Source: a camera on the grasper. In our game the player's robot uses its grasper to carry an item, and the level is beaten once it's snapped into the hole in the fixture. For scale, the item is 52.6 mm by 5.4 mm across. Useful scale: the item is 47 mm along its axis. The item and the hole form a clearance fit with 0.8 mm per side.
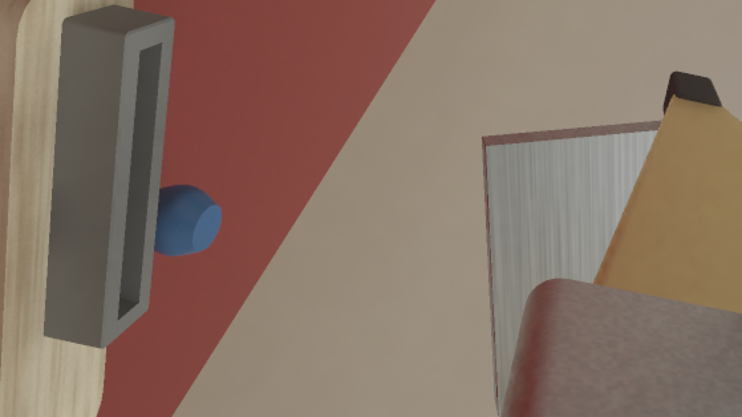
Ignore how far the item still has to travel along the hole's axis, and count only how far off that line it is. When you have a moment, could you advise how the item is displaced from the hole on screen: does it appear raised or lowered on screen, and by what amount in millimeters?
Lowered, 3.2 mm
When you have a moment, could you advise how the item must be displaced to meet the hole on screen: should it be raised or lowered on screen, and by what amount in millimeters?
Raised, 3.2 mm
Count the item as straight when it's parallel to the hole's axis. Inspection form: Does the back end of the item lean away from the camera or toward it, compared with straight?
The back end leans 10° away from the camera.
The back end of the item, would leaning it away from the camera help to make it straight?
No
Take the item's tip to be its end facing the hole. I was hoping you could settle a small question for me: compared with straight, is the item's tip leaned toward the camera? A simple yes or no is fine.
Yes
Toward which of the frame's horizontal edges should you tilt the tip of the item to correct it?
Toward the top edge
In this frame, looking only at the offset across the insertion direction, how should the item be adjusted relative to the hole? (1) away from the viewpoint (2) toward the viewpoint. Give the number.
1
